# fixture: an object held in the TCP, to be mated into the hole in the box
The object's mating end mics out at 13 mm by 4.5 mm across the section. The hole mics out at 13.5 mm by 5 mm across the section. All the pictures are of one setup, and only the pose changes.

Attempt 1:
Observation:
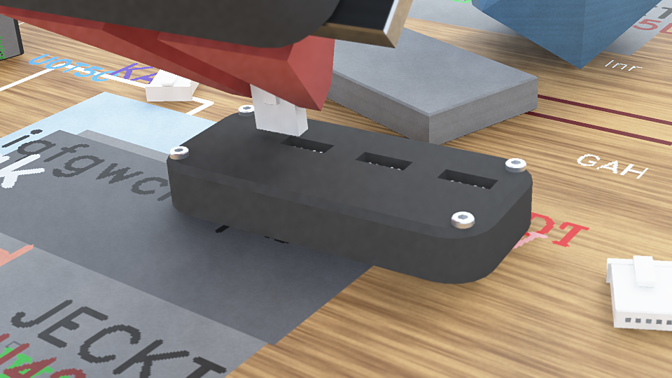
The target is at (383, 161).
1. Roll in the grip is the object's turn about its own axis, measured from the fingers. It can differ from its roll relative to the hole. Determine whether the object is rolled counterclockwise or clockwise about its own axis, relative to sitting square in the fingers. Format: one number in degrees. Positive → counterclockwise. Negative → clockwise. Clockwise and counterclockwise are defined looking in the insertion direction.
0
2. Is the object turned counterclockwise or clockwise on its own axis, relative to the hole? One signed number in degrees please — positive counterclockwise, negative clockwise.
+1
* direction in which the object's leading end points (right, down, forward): [0.09, 0.86, 0.51]

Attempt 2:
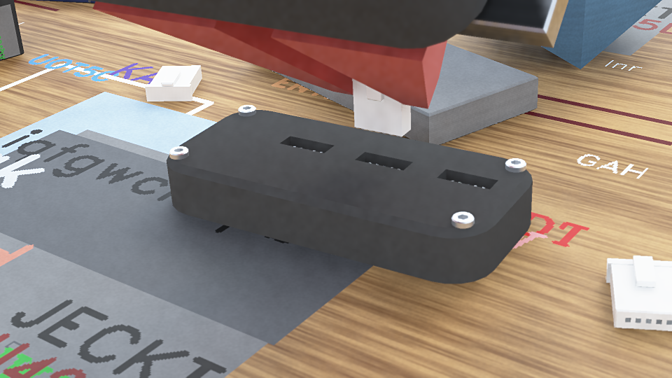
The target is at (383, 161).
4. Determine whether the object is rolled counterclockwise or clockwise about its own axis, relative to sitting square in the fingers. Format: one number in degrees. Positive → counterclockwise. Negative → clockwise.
0
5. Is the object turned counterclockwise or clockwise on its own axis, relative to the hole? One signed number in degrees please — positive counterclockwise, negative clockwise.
0
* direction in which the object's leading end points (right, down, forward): [0.05, 0.89, 0.46]

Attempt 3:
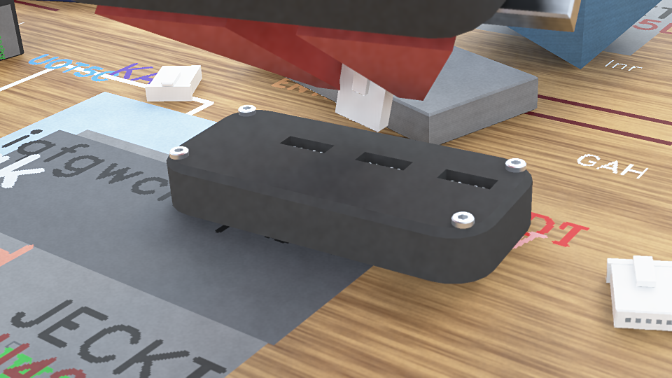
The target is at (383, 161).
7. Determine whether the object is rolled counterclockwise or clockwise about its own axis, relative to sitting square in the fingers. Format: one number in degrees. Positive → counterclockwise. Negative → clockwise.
-10
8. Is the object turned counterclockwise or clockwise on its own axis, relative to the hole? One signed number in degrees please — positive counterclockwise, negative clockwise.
-3
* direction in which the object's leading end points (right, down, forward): [-0.13, 0.83, 0.54]

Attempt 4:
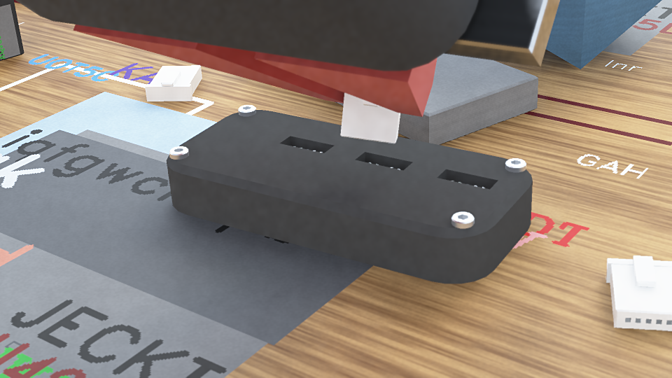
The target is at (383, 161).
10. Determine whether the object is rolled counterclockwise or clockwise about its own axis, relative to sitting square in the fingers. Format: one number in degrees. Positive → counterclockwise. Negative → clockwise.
+22
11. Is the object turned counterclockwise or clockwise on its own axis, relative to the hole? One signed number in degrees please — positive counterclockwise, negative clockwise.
+21
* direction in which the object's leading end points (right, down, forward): [-0.09, 0.93, 0.36]

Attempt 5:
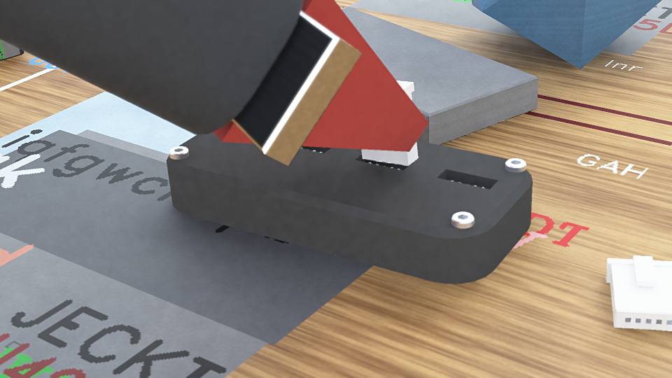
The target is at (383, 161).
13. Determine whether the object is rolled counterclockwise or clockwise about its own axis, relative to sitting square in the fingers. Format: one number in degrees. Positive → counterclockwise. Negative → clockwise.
+29
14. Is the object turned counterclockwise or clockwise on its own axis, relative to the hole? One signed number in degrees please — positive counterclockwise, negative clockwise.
-3
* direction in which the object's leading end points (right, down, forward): [0.13, 0.90, 0.42]

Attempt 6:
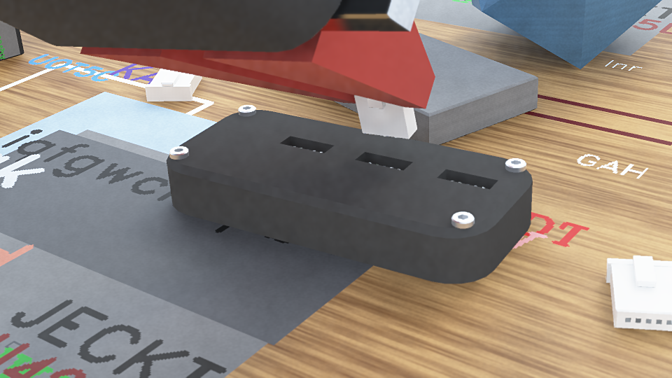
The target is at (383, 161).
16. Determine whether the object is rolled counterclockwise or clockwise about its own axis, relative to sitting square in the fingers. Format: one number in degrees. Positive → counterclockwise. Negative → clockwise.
+11
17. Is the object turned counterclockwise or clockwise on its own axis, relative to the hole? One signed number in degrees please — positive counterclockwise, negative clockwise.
0
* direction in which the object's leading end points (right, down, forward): [0.20, 0.82, 0.54]

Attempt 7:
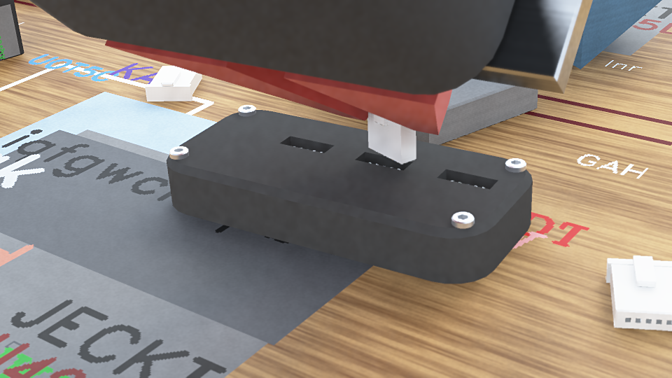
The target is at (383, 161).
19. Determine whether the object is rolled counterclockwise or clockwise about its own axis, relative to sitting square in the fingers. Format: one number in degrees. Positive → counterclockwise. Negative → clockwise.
-24
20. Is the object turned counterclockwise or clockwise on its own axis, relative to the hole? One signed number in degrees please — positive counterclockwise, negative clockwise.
-24
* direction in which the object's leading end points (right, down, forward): [0.04, 0.90, 0.43]
